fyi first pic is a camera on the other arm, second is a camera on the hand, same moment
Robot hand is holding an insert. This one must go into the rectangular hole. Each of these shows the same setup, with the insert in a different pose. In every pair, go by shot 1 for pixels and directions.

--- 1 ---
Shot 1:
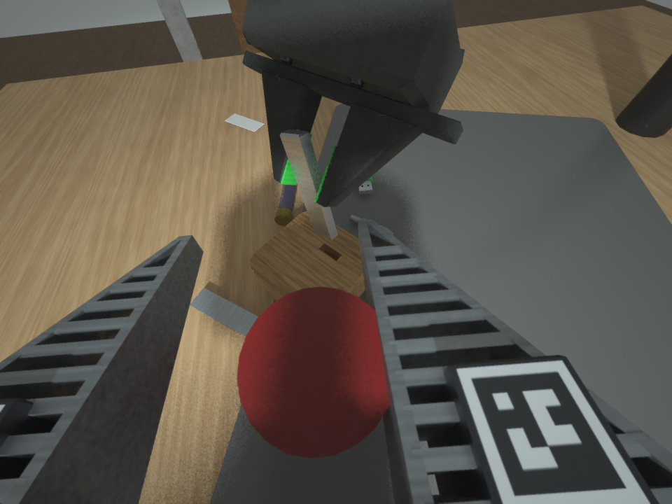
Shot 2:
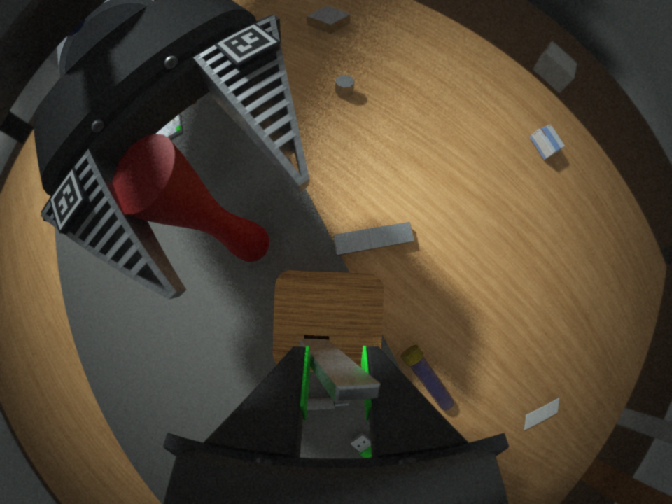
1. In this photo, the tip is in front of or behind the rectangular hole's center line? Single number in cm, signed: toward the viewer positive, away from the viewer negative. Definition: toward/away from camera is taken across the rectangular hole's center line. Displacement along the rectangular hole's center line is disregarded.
0.14
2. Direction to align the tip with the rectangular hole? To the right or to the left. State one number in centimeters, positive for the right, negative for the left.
0.13
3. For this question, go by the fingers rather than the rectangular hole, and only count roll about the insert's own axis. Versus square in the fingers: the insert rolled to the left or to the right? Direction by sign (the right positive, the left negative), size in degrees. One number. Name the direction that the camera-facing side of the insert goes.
-7

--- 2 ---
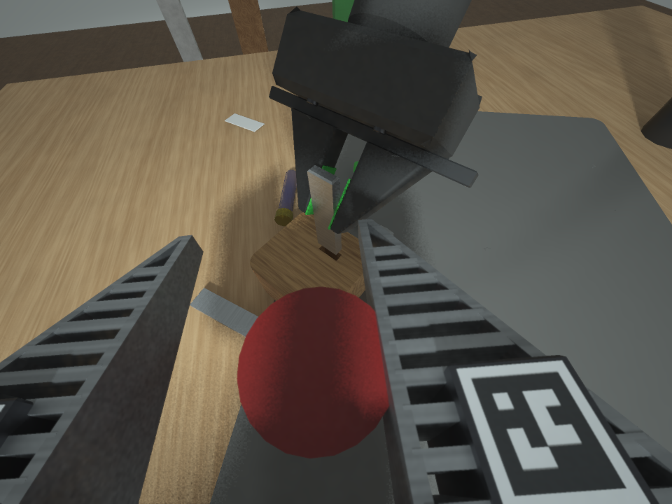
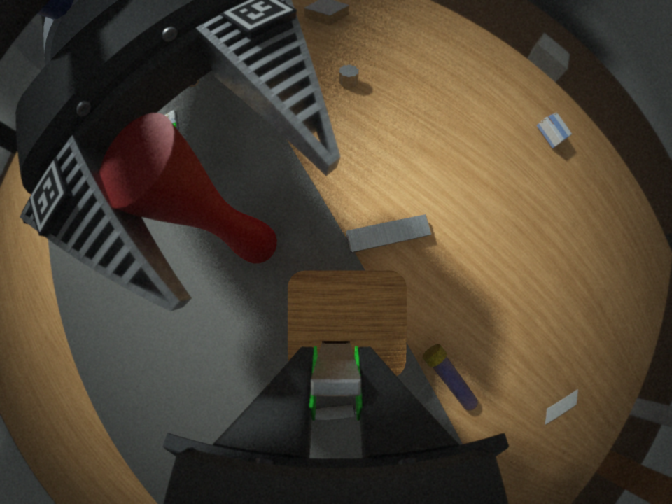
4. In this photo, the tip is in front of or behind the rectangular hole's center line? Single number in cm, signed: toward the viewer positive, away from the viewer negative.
0.00
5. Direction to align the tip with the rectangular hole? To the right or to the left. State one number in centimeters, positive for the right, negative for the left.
0.00
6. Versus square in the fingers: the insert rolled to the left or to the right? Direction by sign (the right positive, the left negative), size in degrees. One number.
0
